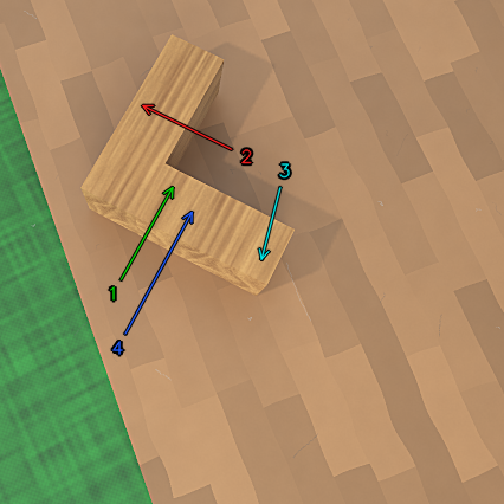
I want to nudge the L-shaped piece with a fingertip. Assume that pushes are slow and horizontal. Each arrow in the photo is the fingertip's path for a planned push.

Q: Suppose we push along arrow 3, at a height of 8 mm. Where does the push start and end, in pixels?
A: From (280, 187) to (261, 259)

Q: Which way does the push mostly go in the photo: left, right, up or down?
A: down

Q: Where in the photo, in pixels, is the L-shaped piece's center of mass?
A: (178, 176)

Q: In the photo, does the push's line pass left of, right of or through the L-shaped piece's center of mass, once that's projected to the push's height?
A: Right of it

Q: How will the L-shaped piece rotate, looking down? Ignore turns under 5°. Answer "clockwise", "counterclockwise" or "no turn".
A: clockwise
